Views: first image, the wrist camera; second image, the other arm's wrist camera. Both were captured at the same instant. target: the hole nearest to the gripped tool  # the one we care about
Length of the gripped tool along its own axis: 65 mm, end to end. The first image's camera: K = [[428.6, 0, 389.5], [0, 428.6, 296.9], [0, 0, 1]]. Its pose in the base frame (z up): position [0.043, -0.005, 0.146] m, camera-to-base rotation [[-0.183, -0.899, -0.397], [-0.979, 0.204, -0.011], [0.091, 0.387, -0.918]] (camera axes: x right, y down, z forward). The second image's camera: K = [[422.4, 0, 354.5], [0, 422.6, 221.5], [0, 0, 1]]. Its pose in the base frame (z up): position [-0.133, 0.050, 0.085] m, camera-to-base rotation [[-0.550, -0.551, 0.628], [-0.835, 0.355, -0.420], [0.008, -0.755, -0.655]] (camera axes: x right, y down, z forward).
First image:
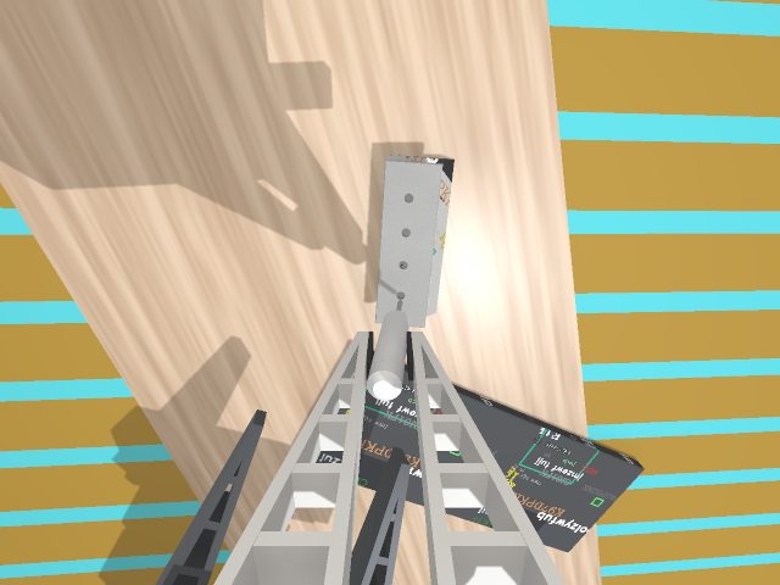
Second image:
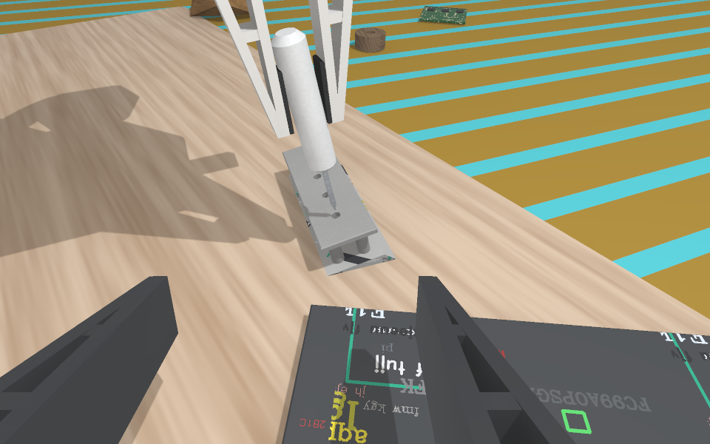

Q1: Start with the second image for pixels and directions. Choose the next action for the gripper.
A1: It's lined up and straight, so push it straight in.
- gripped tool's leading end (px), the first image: (400, 299)
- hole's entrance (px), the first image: (400, 295)
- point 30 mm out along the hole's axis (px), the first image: (394, 327)
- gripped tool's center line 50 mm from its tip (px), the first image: (388, 361)
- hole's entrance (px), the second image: (335, 215)
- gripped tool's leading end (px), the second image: (335, 209)
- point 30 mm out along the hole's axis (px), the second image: (317, 149)
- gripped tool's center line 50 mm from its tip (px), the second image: (300, 84)
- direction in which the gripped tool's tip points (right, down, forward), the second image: [0.17, 0.71, 0.69]
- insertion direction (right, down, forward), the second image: [0.16, 0.71, 0.69]
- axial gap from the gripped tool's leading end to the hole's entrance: 3 mm
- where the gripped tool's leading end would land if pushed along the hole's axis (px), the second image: (336, 215)
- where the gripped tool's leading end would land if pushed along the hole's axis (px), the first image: (401, 296)
